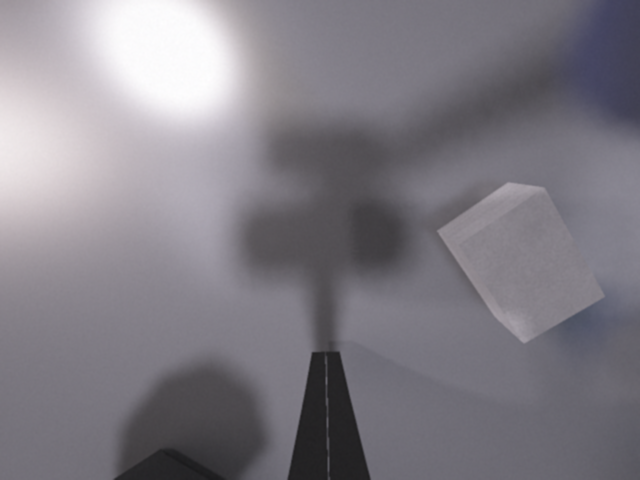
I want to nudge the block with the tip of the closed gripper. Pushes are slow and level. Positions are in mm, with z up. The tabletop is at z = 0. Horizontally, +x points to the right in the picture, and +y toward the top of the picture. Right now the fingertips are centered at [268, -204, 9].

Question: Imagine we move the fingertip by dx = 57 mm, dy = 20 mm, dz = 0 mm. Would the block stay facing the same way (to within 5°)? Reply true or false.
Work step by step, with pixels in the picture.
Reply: The push goes from [326, 374] to [534, 313].
In the picture, it goes mostly right.
The center of mass is at [515, 261]. Projected to the push's height, it's at [519, 263].
The push's line passes below the center of mass.
Pushing right, below the center of mass, turns it counterclockwise.
Answer: false
